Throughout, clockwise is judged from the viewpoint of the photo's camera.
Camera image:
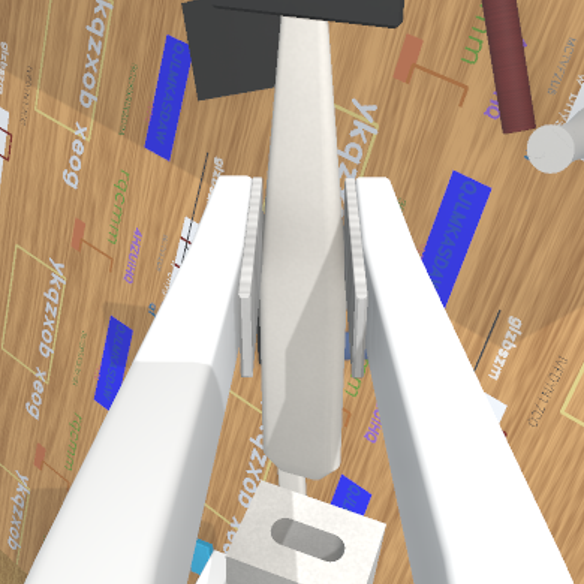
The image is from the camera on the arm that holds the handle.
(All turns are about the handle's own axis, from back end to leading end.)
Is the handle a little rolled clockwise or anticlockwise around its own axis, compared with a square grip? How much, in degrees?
Clockwise, 20.6°
